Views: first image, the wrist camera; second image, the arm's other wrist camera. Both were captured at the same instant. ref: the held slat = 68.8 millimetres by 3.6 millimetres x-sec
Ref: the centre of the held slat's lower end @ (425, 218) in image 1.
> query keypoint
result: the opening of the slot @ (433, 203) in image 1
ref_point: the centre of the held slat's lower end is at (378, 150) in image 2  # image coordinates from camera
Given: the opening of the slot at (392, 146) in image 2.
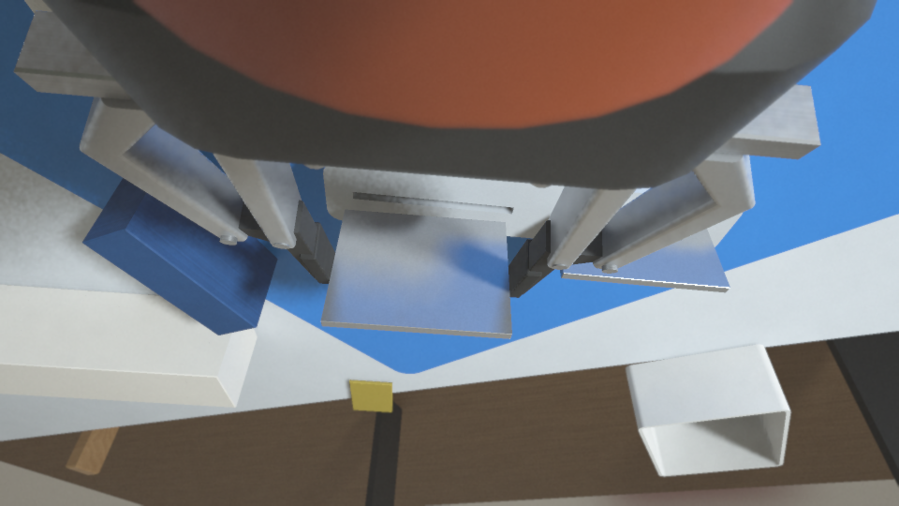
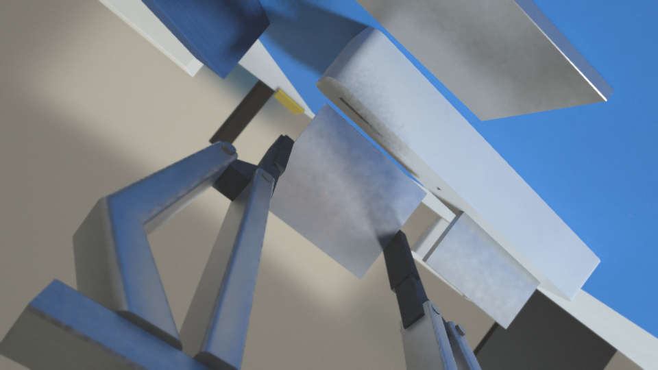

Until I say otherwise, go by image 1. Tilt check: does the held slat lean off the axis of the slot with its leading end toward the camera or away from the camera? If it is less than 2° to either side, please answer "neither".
neither
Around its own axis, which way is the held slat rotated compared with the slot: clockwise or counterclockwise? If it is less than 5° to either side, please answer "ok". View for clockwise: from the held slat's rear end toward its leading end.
ok
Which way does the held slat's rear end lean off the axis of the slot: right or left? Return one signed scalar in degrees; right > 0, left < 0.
0
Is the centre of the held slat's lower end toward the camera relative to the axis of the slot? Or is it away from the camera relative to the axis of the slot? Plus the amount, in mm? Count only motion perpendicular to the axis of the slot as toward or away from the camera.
Away, 4.3 mm
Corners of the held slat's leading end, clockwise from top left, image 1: (345, 209), (505, 221), (504, 227), (345, 214)
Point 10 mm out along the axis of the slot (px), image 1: (432, 220)
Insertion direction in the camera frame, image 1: [0.03, -0.78, 0.63]
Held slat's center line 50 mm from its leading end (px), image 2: (314, 230)
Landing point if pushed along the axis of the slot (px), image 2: (384, 142)
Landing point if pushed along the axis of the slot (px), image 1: (426, 209)
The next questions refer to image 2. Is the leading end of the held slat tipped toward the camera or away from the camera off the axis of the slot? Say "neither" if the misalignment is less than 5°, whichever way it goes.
neither
